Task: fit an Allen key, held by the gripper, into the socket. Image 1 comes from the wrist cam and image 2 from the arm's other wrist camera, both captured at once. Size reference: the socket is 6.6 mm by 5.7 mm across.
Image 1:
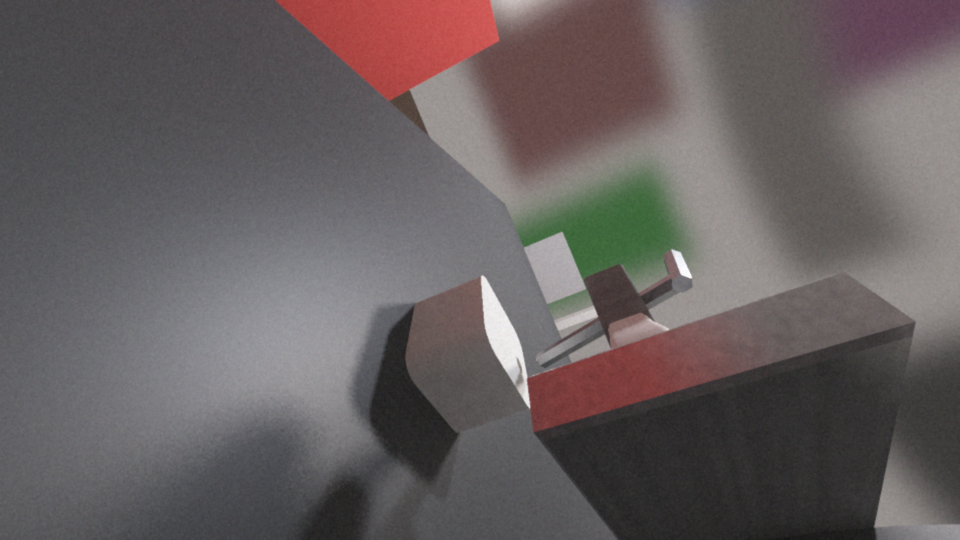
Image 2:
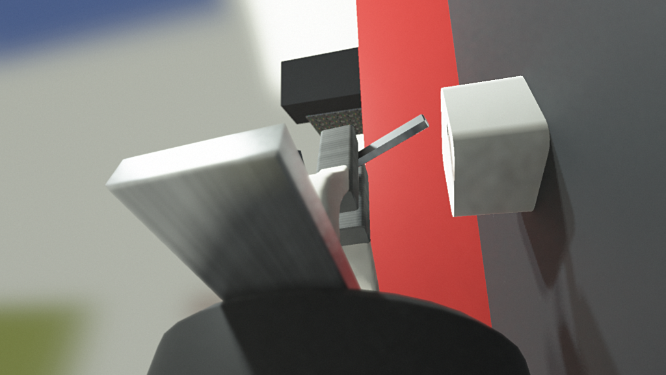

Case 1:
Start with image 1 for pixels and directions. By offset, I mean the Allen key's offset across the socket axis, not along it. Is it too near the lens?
No
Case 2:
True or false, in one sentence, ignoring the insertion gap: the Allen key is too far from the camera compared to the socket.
True, it is too far from the camera.
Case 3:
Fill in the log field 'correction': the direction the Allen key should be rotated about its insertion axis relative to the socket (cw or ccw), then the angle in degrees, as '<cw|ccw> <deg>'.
ccw 19.9
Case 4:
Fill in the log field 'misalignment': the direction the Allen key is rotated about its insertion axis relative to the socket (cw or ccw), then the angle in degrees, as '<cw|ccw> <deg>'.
cw 19.9
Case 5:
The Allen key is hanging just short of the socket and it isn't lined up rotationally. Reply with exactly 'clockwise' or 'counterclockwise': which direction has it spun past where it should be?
clockwise
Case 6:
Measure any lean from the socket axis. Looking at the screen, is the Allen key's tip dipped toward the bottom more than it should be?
Yes
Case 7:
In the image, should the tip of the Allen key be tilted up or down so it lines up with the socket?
up
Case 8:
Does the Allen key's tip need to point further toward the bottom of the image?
No
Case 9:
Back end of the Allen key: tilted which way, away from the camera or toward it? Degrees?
Toward the camera, 22.8°
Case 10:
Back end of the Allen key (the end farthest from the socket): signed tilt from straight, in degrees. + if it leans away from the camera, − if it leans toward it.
-22.8°
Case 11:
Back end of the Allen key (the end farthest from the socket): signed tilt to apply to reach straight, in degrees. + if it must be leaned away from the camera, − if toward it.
22.8°
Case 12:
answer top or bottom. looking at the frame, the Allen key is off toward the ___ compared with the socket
bottom
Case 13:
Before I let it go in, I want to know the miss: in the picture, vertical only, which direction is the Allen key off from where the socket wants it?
Down
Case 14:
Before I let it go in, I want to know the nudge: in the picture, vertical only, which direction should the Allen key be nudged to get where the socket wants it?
Up
